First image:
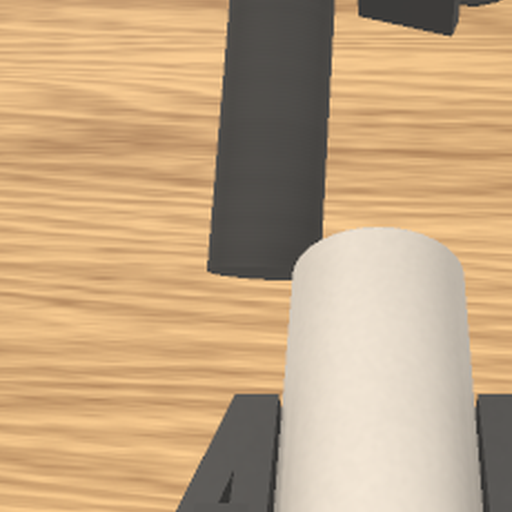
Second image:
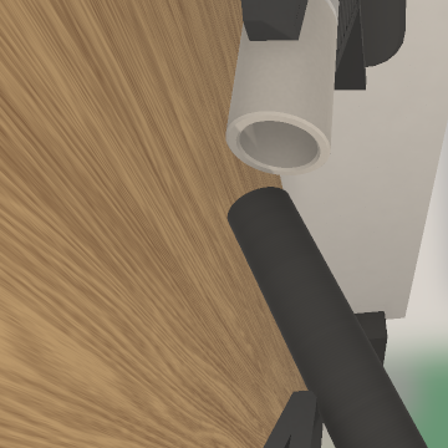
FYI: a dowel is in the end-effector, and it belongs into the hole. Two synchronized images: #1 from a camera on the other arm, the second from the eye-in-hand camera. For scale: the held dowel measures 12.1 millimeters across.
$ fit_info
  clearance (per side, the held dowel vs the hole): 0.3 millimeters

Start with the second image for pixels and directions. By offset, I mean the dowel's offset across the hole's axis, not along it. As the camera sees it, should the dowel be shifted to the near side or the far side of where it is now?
the near side
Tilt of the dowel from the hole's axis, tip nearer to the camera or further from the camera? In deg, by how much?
Further, 12°
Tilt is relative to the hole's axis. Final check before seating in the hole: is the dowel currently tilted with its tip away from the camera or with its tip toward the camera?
It is tilted with its tip 12° away from the camera.
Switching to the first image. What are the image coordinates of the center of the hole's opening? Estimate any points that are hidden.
[378, 277]
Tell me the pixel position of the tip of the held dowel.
[263, 274]
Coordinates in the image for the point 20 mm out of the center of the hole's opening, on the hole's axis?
[378, 133]
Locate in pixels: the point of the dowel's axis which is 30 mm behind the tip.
[282, 13]
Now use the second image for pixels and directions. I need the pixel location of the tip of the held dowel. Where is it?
[259, 209]
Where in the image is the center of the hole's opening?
[279, 148]
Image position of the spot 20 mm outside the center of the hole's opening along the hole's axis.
[267, 259]
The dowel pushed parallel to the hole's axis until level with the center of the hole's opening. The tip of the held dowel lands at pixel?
[262, 188]
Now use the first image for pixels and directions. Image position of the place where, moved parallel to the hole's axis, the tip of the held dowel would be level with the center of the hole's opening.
[260, 310]
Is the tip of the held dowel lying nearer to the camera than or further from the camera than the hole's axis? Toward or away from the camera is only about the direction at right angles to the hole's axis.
Further
